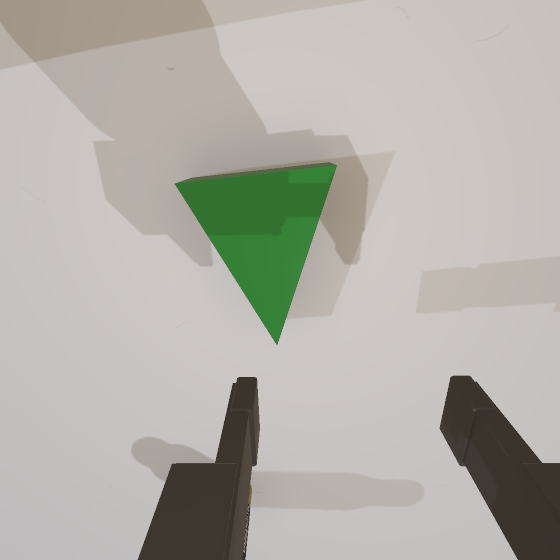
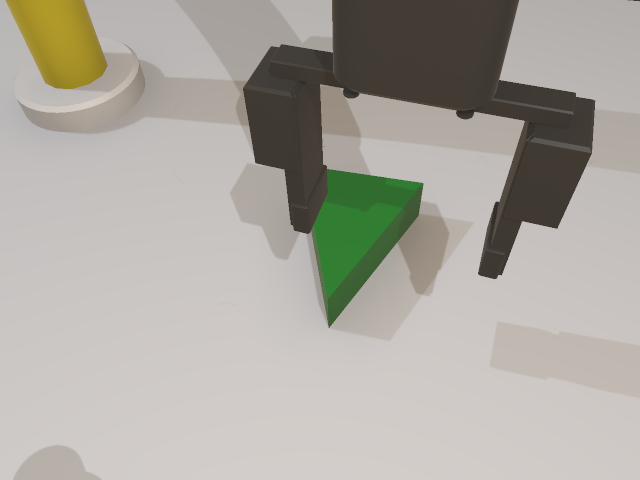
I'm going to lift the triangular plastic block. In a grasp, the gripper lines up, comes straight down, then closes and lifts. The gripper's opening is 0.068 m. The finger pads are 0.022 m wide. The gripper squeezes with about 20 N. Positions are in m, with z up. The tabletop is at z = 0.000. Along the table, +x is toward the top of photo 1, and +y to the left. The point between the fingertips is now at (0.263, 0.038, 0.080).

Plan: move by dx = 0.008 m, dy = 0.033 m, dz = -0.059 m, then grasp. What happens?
It's held firmly, and lifts cleanly.

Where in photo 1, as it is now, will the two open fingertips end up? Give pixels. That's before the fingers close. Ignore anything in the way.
(204, 311) and (333, 309)

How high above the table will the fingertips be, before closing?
0.021 m
